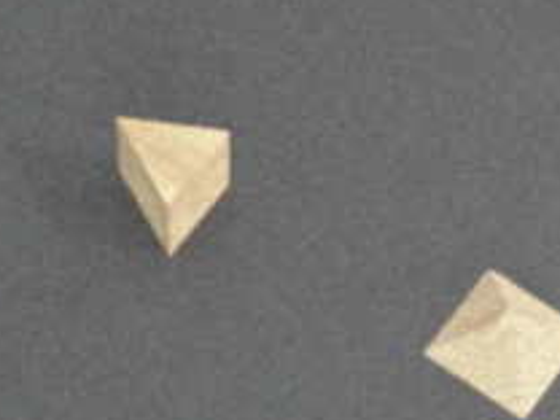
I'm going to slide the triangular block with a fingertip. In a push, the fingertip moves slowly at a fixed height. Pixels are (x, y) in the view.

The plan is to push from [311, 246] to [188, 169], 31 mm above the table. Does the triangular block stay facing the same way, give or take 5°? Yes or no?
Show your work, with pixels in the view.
In the view, it goes mostly left.
The center of mass is at [171, 177]. Projected to the push's height, it's at [171, 158].
The push's line passes through the center of mass.
Pushing left, through the center of mass, slides it with almost no turn.
Answer: Yes
